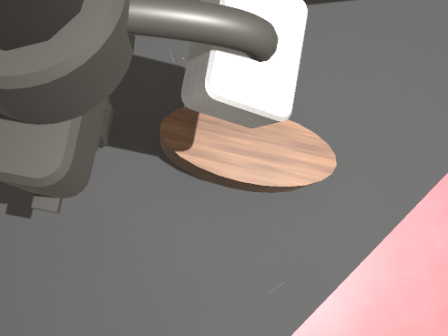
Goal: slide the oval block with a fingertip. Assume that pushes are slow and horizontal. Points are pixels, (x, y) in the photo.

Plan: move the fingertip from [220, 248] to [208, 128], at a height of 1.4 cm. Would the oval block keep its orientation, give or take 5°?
No.
